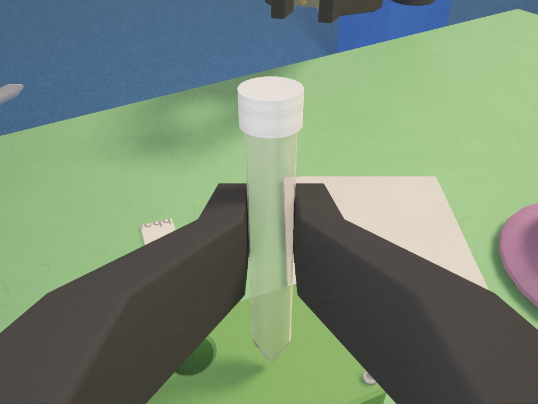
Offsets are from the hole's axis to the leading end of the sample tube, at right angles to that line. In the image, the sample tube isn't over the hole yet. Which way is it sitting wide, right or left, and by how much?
Right, 26.5 mm
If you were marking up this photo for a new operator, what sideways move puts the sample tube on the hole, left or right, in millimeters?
Left, 26.5 mm
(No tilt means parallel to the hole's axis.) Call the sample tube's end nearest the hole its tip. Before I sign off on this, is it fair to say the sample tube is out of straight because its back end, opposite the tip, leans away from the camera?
Yes
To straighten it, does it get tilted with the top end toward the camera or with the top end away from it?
Top toward
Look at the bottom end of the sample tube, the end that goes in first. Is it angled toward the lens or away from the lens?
toward
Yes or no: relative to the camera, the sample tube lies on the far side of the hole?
No
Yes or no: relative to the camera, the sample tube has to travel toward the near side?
No
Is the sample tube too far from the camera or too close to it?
Too close to the camera, by 8.9 mm.
